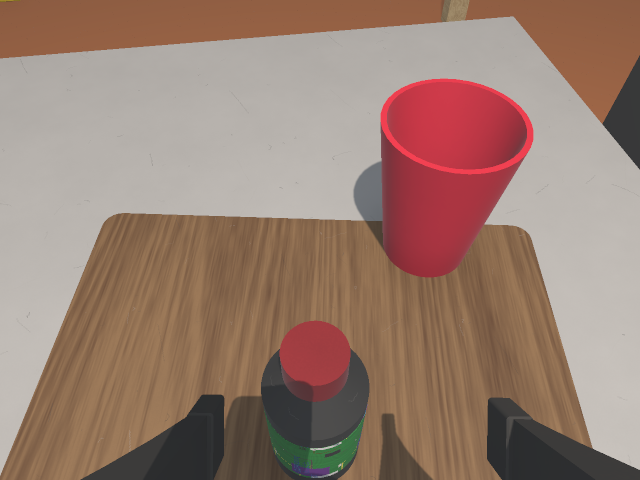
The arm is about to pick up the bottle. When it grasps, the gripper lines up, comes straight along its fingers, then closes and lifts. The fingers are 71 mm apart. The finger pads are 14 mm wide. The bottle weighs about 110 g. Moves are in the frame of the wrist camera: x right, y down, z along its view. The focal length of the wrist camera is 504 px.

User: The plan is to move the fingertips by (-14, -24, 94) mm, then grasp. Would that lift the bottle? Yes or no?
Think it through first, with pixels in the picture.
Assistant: Open fingertips: (232, 297) and (387, 299)
Their height above the table: 93 mm
Way in: clear.
The fingers overlap it by 23 mm from their tips.
They meet a corner or a slope.
That's too steep for friction to hold.
Answer: No

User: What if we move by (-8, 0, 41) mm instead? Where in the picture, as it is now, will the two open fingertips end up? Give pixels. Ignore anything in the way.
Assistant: (222, 383) and (425, 385)

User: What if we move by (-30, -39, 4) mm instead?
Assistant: (119, 281) and (374, 284)

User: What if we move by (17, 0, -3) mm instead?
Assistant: (287, 430) and (556, 433)

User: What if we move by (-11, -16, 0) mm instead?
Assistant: (182, 365) and (444, 368)

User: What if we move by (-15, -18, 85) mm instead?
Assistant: (227, 314) and (389, 316)

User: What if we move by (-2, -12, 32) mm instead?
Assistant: (236, 354) and (448, 356)

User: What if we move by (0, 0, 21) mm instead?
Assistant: (236, 401) and (464, 404)
